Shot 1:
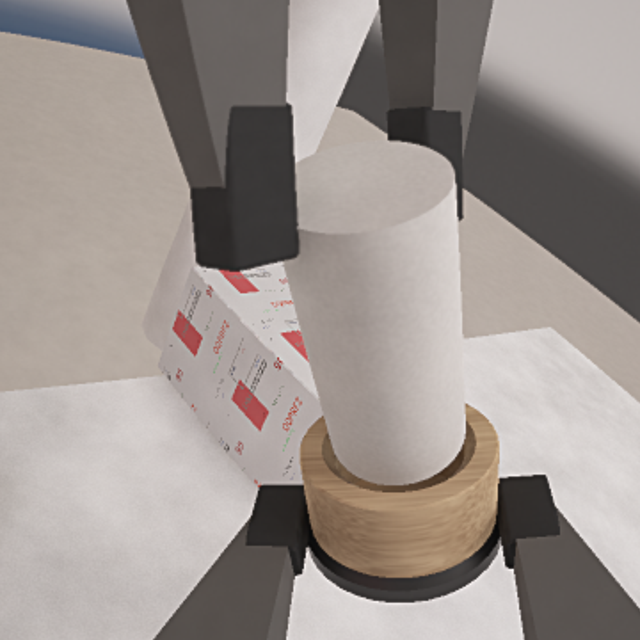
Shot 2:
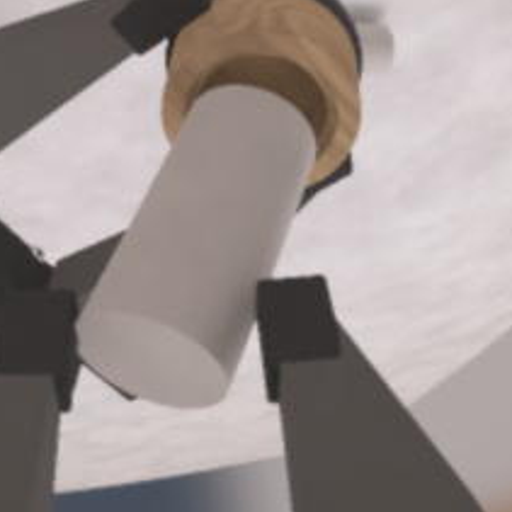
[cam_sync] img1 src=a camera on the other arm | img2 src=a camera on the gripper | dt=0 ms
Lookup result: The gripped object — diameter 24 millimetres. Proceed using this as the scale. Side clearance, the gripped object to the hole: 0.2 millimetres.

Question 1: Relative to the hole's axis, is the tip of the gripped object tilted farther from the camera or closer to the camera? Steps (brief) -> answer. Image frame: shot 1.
If it were straight, the gripped object would be seen about 55° from end-on
It's seen about 39° from end-on
Its back end leans 55 - 39 = 16° closer to the camera, so its tip points farther from the camera
So: Farther
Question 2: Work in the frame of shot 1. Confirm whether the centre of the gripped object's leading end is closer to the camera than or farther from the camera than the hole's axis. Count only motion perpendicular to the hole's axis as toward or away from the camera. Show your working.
Shot 1: tip at (398, 429), hole at (398, 442)
Shot 2: tip at (251, 137), hole at (260, 118)
Let g be the gap along the axis, d the offset away from shot 1's camera, and s the offset to the right in shot 1
s ≈ 0.0 mm
In shot 1 it looks 2.3 mm out along the axis: 0.81 g + 0.59 d = 2.3
In shot 2 it looks 3.6 mm out along the axis: 0.56 g - 0.56 d + 0.61 s = 3.6
Solving: g = 4.4 mm, d = -2.1 mm
So: Closer
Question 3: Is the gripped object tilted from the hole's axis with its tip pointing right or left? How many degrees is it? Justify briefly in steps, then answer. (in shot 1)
Tip at (398, 429)
30 mm back along its center line: (378, 298)
If it were straight, that would be at (387, 270)
The difference has a component of 10.9 px left
At about 6.67 px/mm, that's 10.9 / 6.67 = 1.6 mm
Its back end leans asin(1.6 / 30) = 3° that way, so its tip points right
So: 3° right
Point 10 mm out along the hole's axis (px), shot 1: (395, 396)
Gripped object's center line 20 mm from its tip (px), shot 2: (215, 218)
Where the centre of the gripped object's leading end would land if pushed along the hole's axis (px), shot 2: (252, 123)
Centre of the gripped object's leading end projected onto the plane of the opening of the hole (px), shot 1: (399, 448)
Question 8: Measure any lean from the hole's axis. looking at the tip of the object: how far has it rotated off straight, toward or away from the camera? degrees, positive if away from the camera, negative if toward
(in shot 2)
-9°
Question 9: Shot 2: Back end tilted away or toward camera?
away
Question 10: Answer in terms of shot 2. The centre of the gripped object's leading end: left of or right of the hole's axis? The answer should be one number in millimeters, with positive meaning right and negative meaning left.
-1.5
